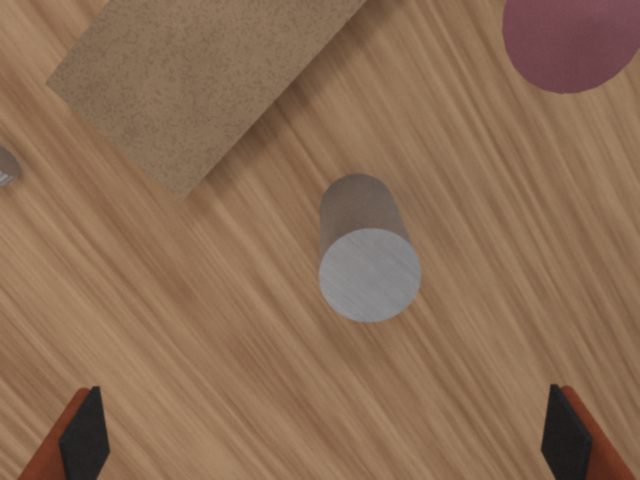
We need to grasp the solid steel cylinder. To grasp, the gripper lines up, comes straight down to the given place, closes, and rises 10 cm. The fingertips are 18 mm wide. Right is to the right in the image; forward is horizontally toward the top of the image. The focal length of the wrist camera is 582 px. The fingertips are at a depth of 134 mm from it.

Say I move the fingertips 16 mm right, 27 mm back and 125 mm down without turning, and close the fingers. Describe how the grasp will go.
It slips out as the fingers close.
